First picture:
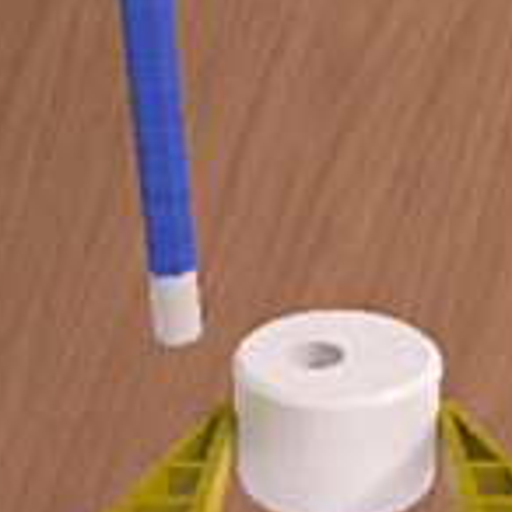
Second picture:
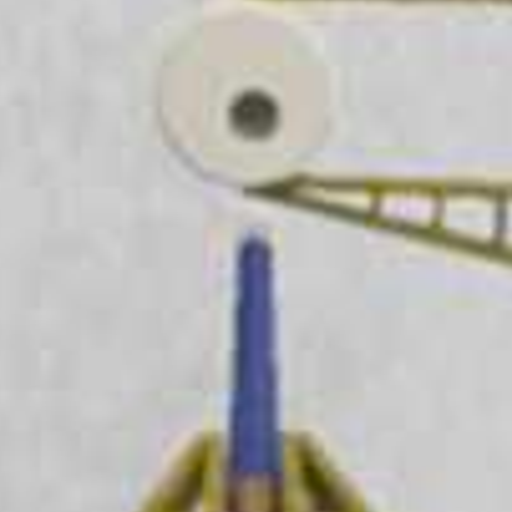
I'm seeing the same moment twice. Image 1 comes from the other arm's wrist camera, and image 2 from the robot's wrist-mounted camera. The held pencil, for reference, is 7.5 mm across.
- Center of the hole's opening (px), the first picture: (315, 354)
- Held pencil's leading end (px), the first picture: (178, 338)
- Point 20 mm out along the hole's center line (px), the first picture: (314, 243)
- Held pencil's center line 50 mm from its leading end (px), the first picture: (148, 28)
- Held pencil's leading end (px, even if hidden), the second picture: (255, 236)
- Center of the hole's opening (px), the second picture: (254, 116)
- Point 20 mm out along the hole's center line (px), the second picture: (254, 134)
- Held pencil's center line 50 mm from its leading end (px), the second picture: (254, 319)
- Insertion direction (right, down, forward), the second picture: [0.03, -0.29, 0.96]
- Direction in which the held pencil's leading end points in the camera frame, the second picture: [0.04, -0.31, 0.95]
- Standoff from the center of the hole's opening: 0.33 cm
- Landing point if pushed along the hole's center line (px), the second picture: (254, 232)
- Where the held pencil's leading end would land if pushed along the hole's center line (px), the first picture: (180, 356)
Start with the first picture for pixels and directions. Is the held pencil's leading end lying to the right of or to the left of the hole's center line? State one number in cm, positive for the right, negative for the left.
-2.25
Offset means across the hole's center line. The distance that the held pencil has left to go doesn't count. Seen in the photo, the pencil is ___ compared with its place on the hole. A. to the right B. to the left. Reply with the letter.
B
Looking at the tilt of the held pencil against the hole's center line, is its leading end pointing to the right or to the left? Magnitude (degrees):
Right, 1°
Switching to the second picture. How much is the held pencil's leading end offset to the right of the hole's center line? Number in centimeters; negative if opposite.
0.04
